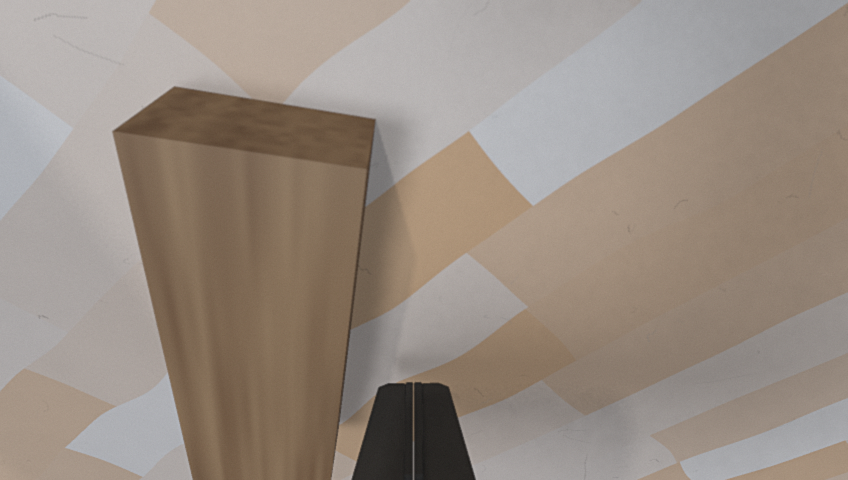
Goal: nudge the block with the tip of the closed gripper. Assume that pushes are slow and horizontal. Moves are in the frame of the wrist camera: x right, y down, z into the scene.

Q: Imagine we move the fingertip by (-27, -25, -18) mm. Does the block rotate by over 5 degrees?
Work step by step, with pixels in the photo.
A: The push goes from (413, 390) to (303, 314).
In the photo, it goes mostly left.
The center of mass is at (268, 332). Projected to the push's height, it's at (270, 327).
The push's line passes above the center of mass.
Pushing left, above the center of mass, turns it counterclockwise.
Answer: Yes

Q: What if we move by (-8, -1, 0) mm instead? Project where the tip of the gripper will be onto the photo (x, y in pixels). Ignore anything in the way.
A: (384, 386)

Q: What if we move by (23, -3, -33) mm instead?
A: (517, 428)

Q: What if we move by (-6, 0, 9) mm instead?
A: (393, 380)

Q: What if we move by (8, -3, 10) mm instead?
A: (440, 371)
